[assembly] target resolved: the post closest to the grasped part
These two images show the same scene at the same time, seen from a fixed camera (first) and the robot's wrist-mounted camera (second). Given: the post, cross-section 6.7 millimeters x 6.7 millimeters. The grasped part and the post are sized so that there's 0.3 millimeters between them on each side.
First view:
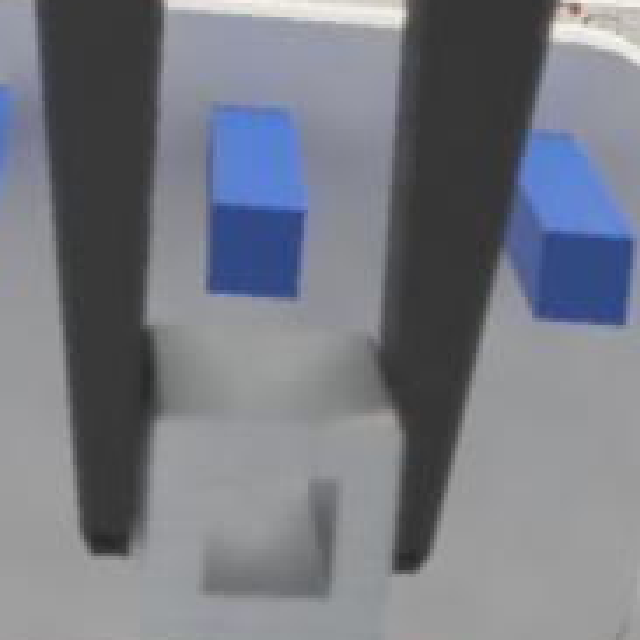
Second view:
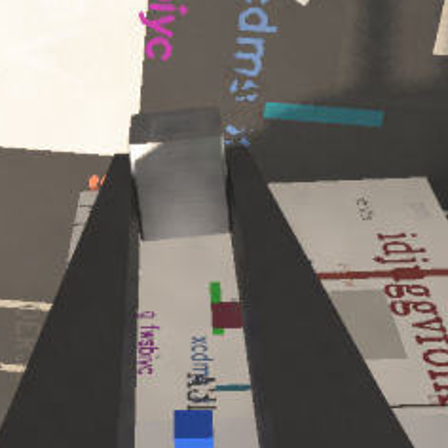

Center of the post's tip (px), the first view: [255, 251]
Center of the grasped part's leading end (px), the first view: [252, 434]
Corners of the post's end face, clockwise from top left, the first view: [213, 202], [306, 210], [297, 300], [205, 292]
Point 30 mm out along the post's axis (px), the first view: [263, 350]
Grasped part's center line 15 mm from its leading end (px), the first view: [269, 531]
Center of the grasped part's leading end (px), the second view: [185, 218]
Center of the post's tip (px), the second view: [193, 423]
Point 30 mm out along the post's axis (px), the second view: [185, 281]
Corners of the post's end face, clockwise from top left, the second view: [174, 410], [212, 409], [213, 437], [173, 438]
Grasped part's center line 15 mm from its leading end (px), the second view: [175, 129]
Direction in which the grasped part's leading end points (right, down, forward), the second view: [0.13, 0.93, 0.33]
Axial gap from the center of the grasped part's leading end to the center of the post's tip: 40 mm
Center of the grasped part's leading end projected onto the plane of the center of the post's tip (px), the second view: [196, 411]
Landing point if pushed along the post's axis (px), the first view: [244, 289]

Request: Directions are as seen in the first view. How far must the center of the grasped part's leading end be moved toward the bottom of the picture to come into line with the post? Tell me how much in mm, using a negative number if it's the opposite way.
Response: -3

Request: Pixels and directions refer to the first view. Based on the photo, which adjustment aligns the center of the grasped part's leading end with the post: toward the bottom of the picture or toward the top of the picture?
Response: Up

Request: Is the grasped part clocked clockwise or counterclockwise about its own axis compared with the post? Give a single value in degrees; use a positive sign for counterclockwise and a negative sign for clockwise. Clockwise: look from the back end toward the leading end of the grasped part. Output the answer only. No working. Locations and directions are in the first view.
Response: 1

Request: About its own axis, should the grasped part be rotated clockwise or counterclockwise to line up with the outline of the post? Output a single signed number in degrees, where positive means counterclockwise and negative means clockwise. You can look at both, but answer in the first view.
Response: -1

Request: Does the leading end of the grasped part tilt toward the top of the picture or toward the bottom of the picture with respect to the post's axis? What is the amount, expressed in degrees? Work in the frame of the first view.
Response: Up, 6°

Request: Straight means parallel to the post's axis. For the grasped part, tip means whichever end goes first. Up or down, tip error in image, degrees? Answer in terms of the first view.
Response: Up 6°
